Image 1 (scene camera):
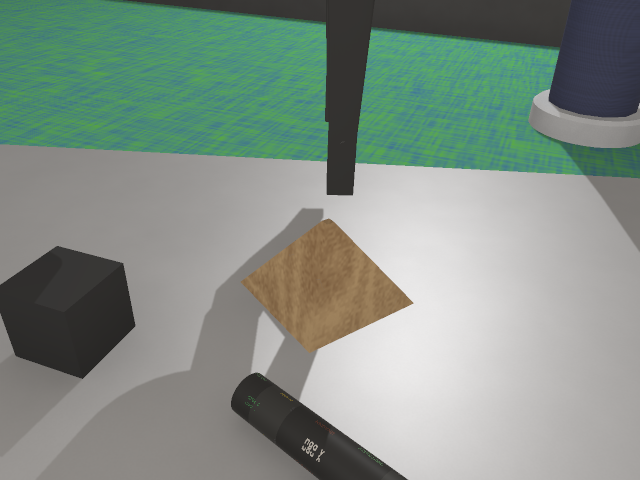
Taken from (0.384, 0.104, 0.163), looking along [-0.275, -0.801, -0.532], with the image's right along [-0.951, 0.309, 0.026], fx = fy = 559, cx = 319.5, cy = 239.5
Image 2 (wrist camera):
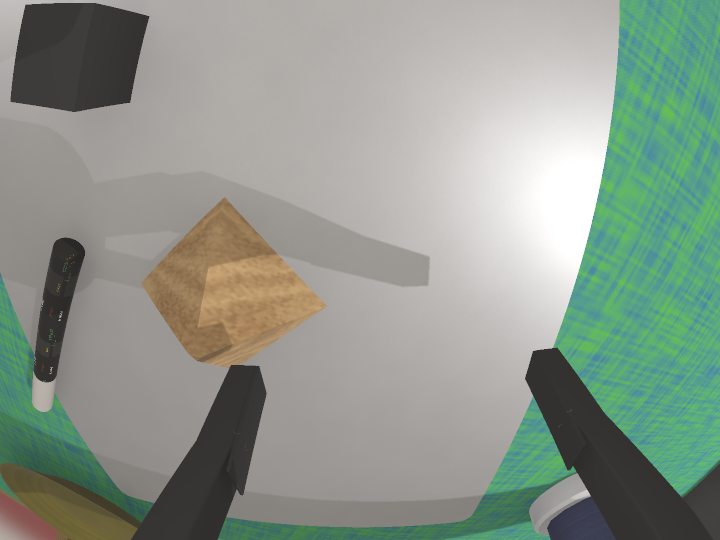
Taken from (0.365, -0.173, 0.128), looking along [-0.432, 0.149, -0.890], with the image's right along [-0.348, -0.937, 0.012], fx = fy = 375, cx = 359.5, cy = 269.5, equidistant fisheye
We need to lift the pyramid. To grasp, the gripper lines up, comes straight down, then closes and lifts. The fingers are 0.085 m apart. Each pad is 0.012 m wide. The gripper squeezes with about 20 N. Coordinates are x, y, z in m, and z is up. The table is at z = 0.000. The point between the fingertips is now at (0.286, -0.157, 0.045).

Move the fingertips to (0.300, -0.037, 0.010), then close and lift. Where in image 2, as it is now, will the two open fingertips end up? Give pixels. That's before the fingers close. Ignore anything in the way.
(76, 356) and (215, 365)

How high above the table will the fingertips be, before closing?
0.010 m

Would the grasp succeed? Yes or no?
No
